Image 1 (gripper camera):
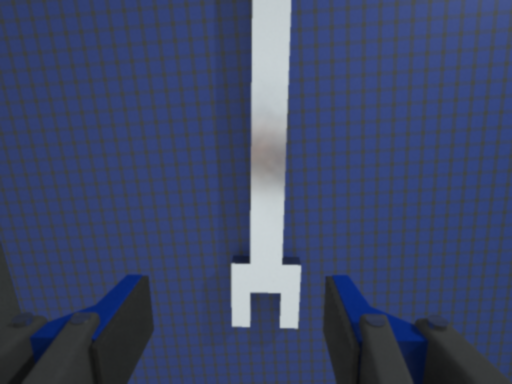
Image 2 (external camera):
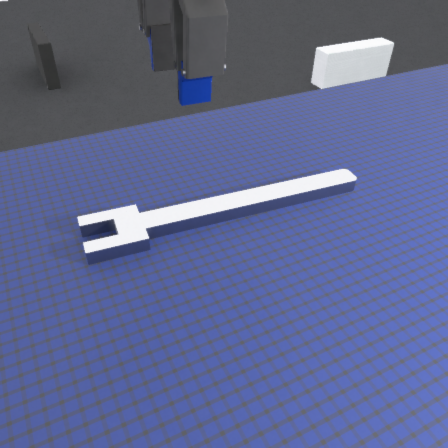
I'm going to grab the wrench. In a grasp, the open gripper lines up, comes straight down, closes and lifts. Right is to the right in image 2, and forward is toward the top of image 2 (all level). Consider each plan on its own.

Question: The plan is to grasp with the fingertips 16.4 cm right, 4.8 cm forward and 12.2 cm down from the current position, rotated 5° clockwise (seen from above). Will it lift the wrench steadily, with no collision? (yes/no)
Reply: no

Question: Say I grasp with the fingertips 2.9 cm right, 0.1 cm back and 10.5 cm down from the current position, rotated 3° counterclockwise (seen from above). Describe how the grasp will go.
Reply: The fingers miss it, and close on air.

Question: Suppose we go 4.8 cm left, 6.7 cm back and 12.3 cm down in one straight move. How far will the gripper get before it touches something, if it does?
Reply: About 13.5 cm

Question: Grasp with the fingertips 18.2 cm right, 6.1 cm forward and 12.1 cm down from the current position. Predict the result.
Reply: The fingers miss it, and close on air.

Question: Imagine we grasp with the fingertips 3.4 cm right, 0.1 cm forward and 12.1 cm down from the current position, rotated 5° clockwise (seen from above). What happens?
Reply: It's held firmly, and lifts cleanly.

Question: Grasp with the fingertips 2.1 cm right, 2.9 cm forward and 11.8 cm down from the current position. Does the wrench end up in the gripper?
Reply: No.

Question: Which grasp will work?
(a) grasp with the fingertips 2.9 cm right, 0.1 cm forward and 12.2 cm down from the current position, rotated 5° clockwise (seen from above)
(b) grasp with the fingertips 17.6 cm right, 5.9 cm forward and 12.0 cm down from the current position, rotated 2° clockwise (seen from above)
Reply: (a)

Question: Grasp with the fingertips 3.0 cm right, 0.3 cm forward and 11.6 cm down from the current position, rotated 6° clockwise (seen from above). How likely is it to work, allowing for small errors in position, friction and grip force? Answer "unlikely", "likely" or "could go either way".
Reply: likely

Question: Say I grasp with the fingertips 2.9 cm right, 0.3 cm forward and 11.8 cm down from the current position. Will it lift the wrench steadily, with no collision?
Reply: Yes

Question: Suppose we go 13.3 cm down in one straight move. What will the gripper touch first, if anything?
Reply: The table

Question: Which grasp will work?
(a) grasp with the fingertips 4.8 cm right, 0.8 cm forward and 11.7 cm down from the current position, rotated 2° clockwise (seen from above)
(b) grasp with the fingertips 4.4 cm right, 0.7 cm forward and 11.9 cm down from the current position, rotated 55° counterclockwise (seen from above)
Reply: (a)

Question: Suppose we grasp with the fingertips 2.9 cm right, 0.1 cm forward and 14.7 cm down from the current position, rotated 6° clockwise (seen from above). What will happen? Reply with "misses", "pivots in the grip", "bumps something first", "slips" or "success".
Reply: bumps something first
